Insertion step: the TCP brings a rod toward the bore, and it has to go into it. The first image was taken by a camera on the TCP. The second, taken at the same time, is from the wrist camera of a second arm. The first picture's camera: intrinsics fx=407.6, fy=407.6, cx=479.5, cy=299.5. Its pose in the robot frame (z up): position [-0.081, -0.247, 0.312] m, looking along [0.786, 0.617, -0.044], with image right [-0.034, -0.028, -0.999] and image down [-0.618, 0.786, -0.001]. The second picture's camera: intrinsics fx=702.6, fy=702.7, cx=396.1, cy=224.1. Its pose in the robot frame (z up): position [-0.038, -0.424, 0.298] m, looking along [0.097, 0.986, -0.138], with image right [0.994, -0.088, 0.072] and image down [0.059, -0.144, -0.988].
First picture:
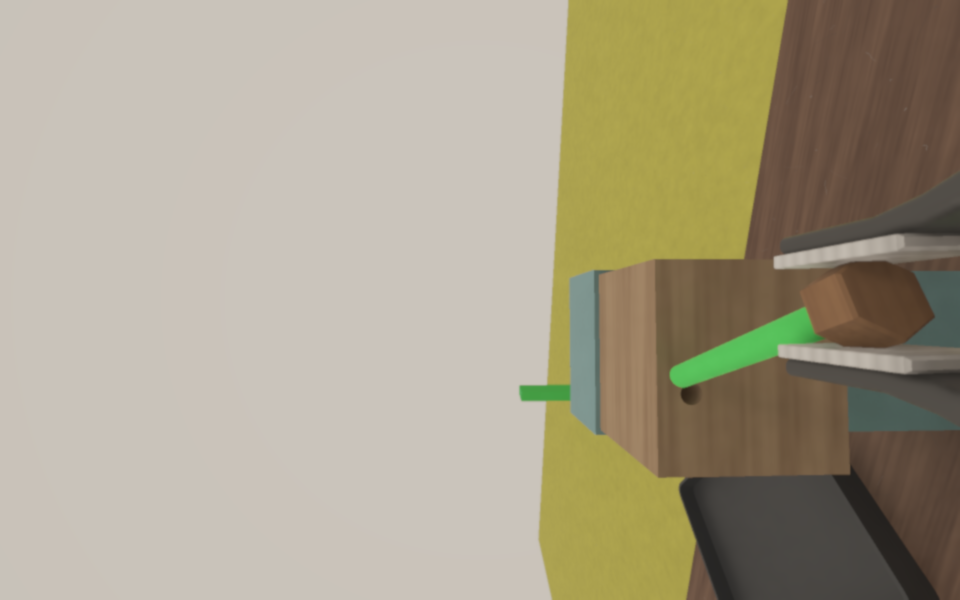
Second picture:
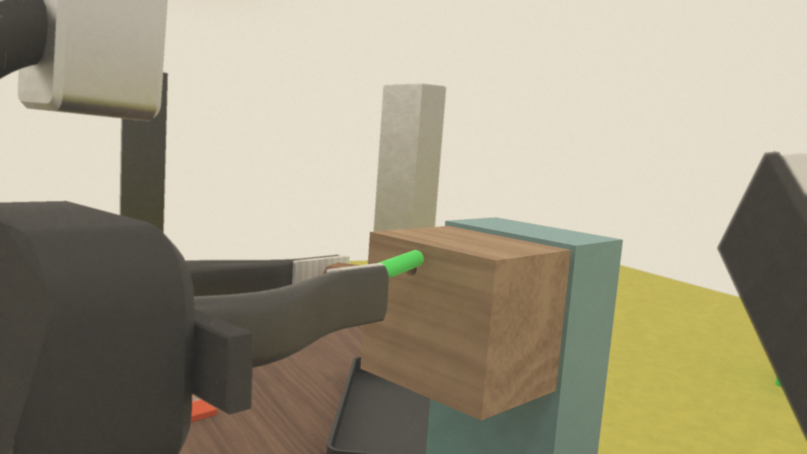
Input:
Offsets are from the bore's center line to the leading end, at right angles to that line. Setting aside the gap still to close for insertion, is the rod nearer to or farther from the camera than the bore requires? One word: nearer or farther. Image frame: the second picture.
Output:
nearer
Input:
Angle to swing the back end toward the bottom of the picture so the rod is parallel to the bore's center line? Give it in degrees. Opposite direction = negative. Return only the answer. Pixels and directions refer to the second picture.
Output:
-6.0
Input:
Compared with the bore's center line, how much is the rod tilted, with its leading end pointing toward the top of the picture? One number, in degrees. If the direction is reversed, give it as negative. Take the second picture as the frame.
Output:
+6.0
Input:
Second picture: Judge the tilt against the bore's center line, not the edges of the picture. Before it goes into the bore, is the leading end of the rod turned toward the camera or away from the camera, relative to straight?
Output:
away
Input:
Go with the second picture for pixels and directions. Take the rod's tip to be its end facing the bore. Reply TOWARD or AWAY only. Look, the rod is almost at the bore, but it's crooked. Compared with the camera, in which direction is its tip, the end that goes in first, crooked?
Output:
AWAY
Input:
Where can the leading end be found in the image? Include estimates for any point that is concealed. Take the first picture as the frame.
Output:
(679, 376)
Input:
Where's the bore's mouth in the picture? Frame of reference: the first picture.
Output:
(691, 393)
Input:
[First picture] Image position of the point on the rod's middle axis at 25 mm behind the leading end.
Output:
(732, 355)
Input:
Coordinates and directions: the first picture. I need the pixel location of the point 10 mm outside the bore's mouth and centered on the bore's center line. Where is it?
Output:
(711, 400)
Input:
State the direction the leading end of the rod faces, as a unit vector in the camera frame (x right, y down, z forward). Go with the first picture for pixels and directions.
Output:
[-0.05, 0.38, 0.93]
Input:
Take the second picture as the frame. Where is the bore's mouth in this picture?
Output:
(410, 267)
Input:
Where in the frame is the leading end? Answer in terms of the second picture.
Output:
(416, 258)
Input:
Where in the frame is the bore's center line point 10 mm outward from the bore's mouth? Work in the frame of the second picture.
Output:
(392, 270)
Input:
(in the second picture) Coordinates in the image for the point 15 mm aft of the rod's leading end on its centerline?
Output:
(400, 264)
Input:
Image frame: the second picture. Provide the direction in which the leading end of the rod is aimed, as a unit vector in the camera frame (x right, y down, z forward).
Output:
[0.42, -0.11, 0.90]
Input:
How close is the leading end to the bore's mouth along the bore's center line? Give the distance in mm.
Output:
3.3 mm
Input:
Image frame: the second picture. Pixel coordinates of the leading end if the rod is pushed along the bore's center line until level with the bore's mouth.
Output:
(422, 257)
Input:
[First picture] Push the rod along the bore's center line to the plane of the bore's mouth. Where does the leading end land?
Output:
(674, 375)
